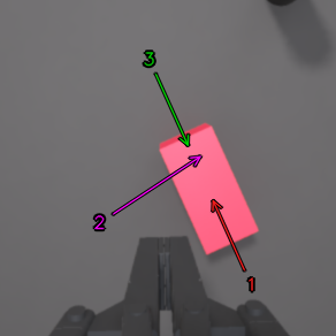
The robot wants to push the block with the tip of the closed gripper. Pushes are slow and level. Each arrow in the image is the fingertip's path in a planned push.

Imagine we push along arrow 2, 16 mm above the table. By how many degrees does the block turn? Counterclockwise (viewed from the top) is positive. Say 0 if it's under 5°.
-42
